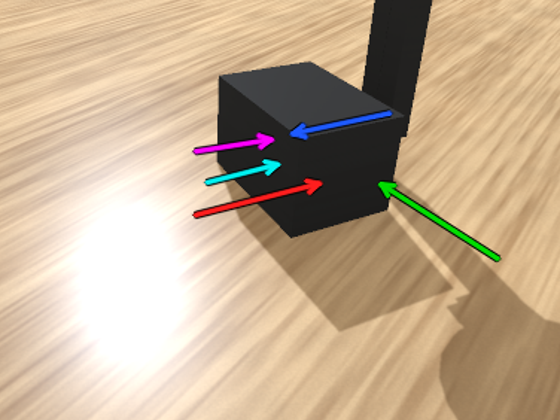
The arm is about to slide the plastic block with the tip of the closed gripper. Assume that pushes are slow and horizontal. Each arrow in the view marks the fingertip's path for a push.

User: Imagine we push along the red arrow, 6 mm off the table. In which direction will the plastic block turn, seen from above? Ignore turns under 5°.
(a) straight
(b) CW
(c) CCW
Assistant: c
